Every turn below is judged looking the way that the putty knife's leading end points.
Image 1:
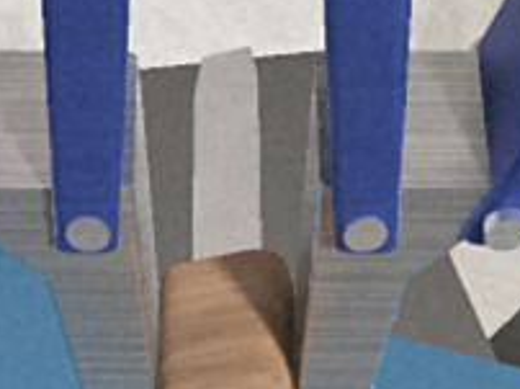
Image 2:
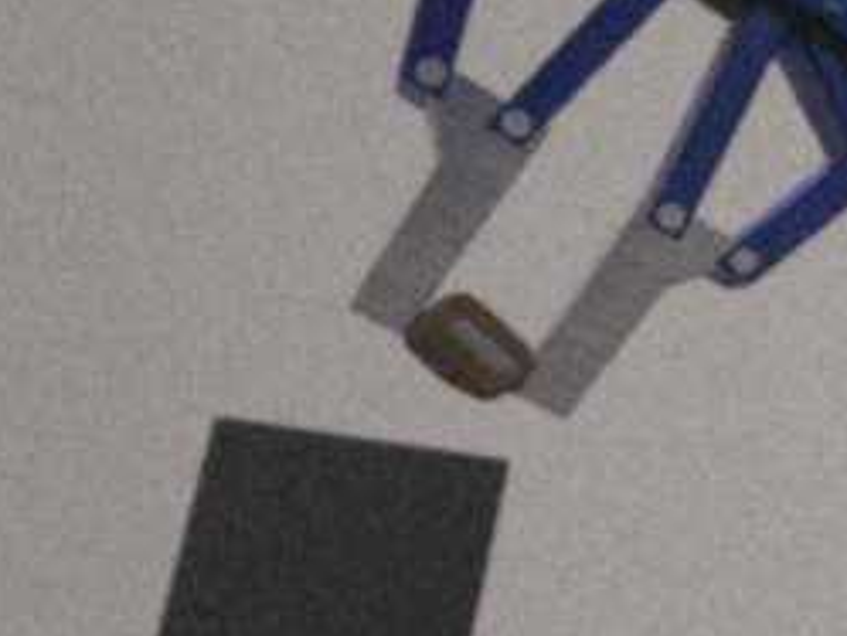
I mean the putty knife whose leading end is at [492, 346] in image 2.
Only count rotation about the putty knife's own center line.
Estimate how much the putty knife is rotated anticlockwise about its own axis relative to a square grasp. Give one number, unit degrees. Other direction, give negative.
15

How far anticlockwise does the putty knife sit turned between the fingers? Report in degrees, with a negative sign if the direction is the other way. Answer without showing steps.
15
